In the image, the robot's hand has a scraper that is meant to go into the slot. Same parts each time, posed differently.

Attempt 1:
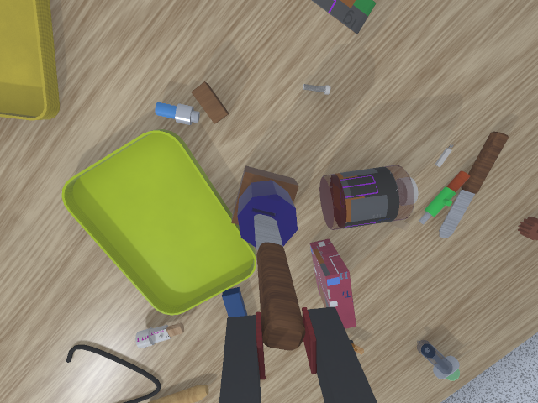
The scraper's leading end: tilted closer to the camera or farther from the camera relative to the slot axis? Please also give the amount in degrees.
0 deg
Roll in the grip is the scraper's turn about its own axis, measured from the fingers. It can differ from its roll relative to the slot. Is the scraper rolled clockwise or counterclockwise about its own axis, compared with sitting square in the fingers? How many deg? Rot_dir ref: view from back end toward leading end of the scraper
Clockwise, 19 deg
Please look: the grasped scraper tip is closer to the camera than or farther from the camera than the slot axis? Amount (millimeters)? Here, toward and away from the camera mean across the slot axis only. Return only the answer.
Closer, 0.1 mm
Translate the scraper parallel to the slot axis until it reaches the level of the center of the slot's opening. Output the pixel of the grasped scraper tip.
[264, 212]

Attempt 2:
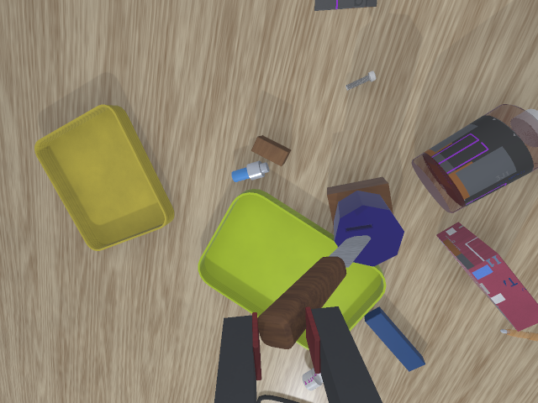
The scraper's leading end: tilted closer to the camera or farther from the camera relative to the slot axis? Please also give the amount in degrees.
Farther, 9 deg
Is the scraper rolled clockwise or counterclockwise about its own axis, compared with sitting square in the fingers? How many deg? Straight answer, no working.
Counterclockwise, 11 deg
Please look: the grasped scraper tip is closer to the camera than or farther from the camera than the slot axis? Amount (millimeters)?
Farther, 3.3 mm
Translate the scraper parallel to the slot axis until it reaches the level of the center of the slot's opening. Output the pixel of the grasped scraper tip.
[359, 231]
